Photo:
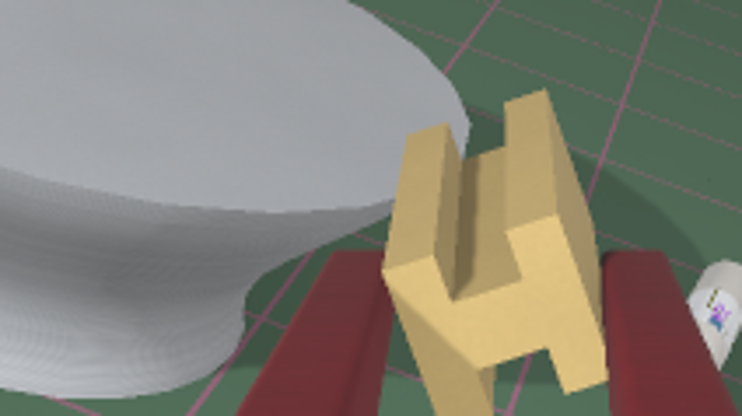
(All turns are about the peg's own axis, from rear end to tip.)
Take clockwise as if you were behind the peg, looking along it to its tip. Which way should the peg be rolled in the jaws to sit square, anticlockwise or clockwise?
Clockwise
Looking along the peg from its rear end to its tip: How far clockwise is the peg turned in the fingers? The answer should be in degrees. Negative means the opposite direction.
-18.8
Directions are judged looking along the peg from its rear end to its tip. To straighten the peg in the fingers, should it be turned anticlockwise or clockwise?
Clockwise
